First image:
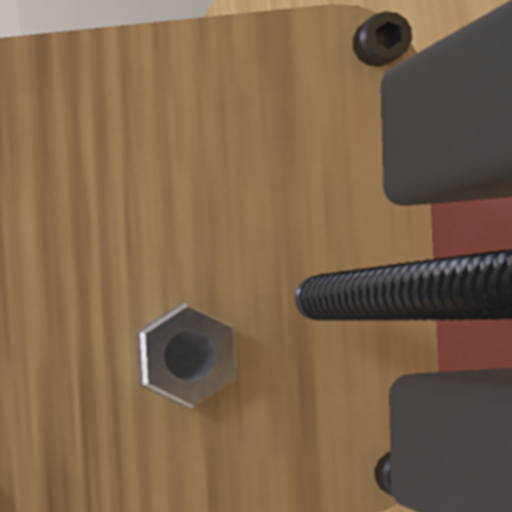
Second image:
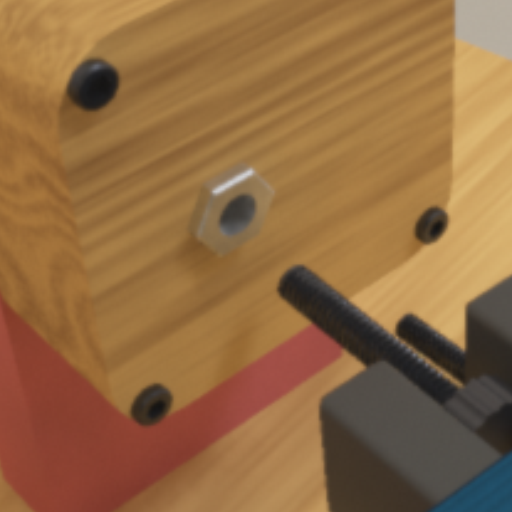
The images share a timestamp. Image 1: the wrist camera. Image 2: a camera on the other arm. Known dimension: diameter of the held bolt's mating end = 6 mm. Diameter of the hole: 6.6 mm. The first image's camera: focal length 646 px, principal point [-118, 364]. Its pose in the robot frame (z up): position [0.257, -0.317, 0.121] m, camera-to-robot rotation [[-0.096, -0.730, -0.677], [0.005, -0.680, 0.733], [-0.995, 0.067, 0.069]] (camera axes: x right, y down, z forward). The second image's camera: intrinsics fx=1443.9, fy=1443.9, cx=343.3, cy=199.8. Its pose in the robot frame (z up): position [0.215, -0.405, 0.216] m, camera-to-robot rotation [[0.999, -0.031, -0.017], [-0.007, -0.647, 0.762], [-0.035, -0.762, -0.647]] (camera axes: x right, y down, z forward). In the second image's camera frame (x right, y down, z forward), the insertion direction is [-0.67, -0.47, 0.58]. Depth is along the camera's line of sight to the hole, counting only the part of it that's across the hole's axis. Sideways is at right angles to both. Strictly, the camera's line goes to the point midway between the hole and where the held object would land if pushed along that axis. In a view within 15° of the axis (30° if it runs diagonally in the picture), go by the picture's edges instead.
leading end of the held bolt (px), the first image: [318, 297]
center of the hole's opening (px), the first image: [190, 355]
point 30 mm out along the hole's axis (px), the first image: [334, 361]
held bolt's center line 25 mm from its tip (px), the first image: [486, 285]
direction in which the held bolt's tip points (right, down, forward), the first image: [0.09, -0.06, 0.99]
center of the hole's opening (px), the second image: [237, 214]
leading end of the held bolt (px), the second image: [292, 280]
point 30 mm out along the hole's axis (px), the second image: [386, 327]
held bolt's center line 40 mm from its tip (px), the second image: [484, 435]
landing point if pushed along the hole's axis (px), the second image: [279, 271]
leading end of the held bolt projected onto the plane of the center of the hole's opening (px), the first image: [305, 299]
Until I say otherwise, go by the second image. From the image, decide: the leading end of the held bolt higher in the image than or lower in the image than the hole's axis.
lower
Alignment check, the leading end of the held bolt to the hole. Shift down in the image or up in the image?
up
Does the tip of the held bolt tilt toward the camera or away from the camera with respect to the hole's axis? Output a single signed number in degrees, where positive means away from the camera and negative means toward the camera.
+2.1
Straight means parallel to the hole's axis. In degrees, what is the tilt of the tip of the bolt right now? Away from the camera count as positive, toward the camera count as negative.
+2.1°
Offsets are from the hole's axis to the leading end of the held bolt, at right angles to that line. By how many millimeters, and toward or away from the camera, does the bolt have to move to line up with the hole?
16 mm toward the camera.
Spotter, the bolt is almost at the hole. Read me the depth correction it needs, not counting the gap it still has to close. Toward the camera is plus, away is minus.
+16 mm
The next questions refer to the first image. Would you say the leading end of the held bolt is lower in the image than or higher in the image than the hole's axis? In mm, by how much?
higher, 6 mm
